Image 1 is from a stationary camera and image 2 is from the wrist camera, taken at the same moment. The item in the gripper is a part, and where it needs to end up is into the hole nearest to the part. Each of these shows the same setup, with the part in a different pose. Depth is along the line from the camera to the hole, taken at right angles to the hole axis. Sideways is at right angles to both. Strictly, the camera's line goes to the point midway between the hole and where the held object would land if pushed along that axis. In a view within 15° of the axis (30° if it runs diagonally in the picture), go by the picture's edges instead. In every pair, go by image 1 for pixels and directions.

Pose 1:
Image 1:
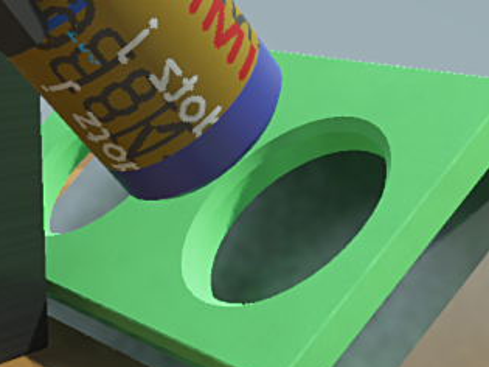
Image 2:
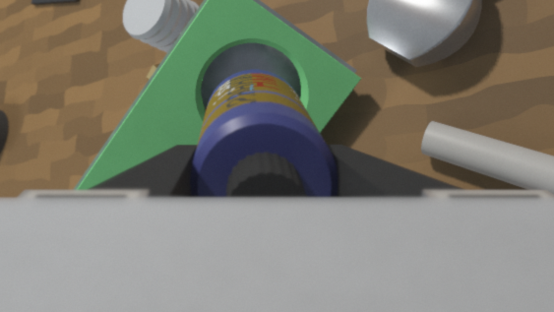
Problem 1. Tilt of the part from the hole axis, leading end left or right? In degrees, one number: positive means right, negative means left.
0
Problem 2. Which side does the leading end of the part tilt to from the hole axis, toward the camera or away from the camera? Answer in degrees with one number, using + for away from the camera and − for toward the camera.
0

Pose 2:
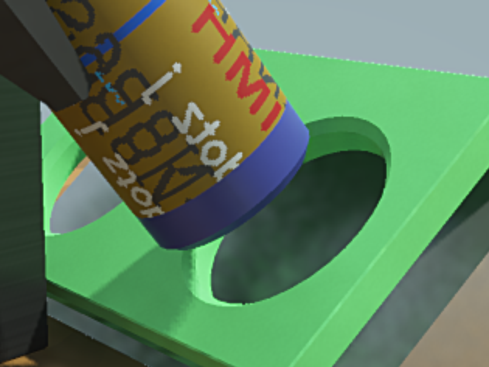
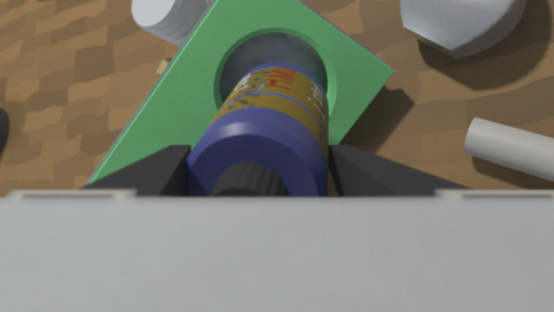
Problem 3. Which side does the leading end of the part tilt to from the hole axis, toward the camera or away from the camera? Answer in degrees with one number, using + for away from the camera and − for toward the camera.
-13

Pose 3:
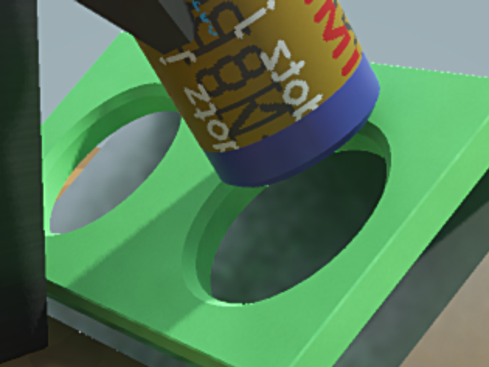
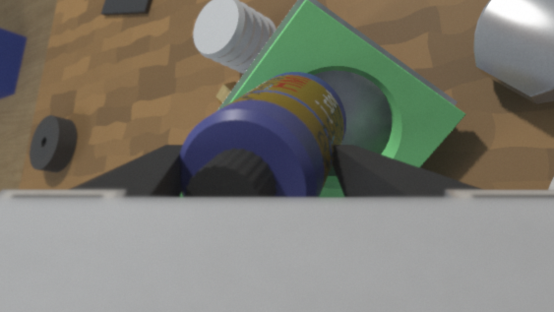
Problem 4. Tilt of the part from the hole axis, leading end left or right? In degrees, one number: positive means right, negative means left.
-7
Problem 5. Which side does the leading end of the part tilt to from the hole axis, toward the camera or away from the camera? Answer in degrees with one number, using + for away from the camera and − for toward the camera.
-10

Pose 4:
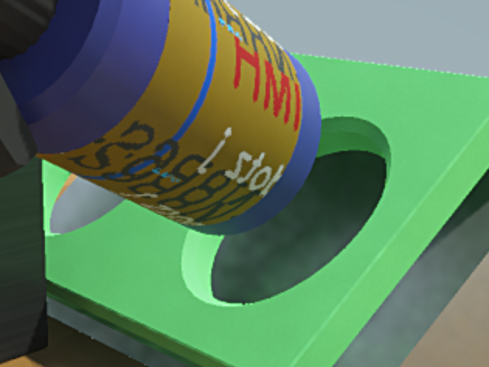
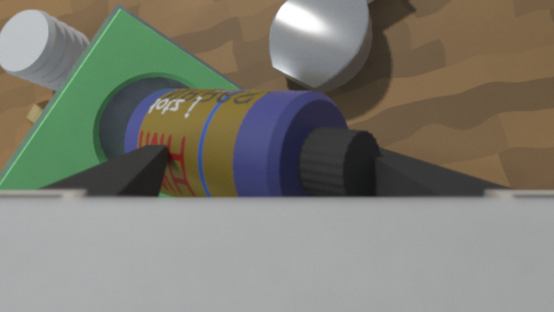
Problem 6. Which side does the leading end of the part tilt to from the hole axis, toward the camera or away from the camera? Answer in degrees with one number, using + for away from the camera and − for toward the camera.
28

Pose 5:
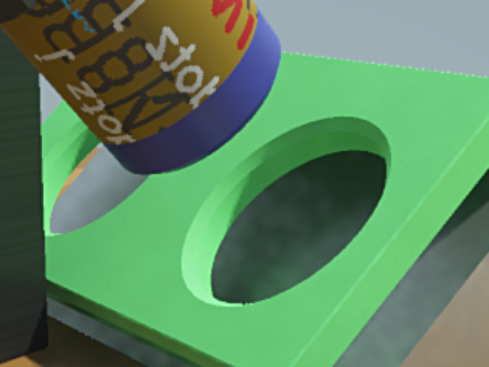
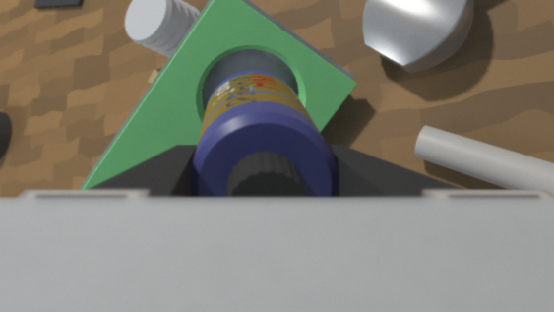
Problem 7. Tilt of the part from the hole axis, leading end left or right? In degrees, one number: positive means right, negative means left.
0
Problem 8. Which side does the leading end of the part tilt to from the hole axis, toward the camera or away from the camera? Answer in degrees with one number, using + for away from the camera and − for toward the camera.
0

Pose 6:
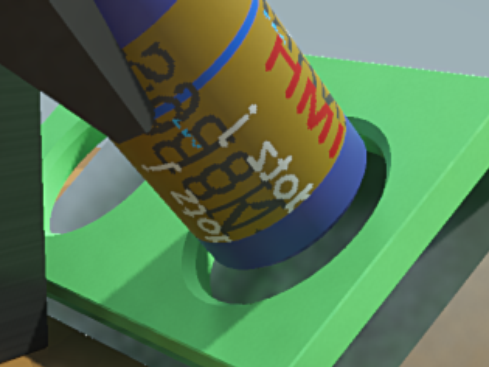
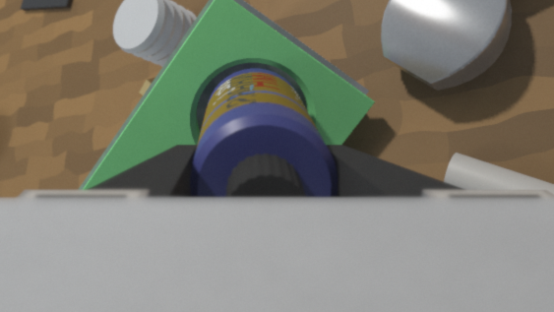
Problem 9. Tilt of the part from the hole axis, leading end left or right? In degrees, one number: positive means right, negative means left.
0
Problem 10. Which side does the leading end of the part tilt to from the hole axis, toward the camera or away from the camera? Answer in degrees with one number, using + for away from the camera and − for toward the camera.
-1
